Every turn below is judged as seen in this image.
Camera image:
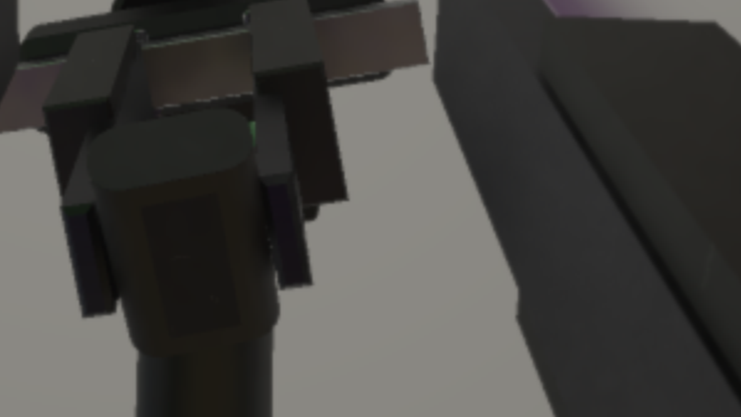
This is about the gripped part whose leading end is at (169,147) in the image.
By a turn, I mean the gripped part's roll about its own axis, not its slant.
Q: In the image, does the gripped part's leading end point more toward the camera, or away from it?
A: toward
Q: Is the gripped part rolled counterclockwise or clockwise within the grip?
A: counterclockwise
